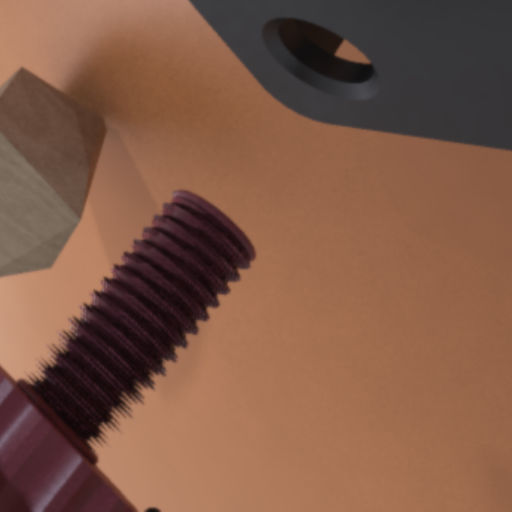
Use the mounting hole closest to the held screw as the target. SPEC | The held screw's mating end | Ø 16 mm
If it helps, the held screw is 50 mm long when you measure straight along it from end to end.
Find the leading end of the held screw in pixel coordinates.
(215, 222)

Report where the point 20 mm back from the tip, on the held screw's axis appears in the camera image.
(136, 321)

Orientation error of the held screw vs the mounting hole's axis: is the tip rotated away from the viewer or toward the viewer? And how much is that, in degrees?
0°

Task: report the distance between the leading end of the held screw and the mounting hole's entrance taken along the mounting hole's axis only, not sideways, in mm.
33.6

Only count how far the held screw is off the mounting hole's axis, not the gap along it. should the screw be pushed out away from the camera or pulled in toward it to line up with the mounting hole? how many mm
pulled in toward the camera, 1.6 mm

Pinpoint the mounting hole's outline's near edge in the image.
(331, 38)

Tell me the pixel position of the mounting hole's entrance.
(318, 59)

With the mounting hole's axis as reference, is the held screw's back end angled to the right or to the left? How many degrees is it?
5° left

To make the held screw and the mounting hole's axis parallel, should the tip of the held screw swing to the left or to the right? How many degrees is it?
5° left
